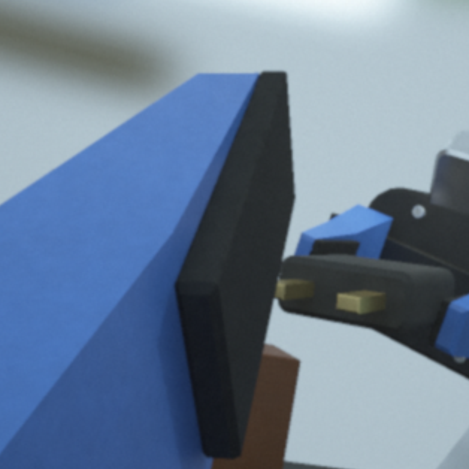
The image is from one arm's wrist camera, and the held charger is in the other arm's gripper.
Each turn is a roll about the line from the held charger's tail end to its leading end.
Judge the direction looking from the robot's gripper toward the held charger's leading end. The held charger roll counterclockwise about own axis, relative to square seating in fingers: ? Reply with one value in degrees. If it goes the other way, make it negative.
-16
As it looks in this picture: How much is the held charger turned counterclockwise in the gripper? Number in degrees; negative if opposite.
16
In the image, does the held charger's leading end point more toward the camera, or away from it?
toward
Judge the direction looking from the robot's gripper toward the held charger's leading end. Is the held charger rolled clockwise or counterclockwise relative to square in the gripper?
clockwise
